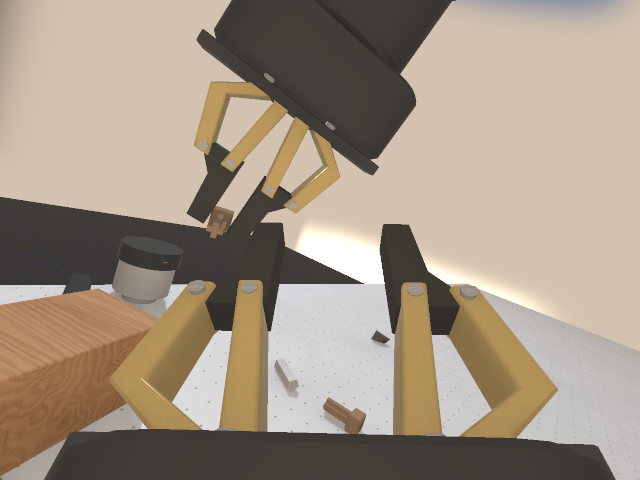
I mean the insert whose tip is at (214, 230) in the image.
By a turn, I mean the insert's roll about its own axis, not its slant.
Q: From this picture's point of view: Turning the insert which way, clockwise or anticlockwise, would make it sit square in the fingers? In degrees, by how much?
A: clockwise, 16.3°
